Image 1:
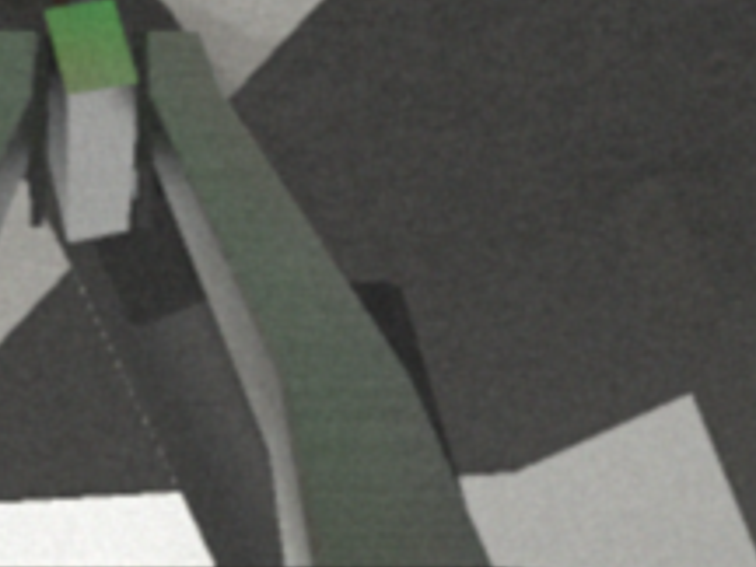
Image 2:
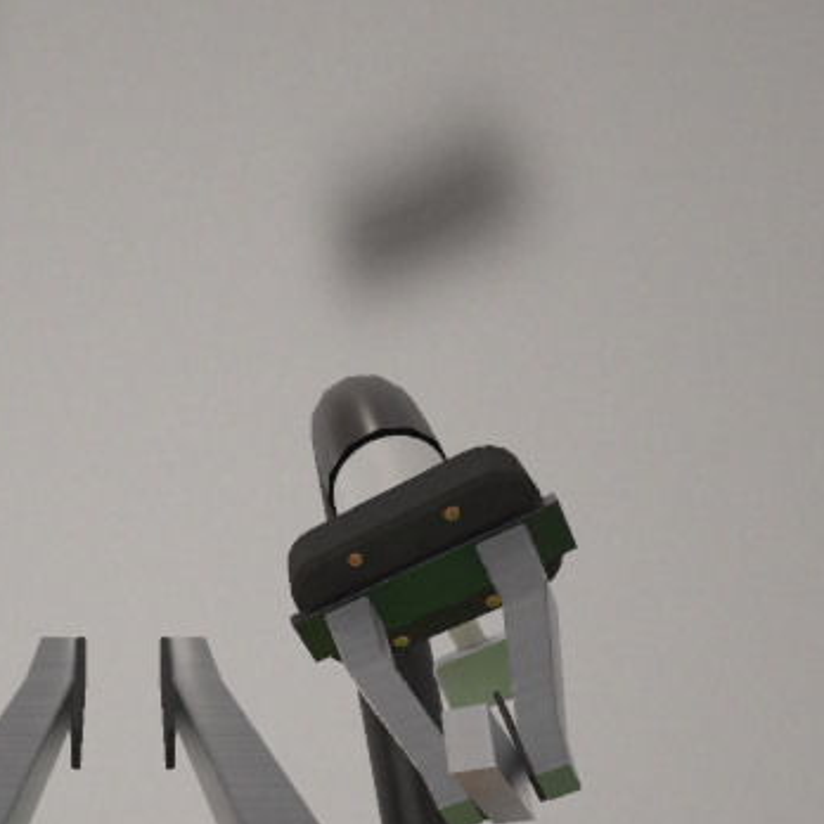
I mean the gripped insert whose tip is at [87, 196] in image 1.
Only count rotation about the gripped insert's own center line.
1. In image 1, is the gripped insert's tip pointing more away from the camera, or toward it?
away
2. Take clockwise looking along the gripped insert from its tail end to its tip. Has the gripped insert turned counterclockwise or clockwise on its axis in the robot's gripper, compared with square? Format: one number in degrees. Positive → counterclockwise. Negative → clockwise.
13
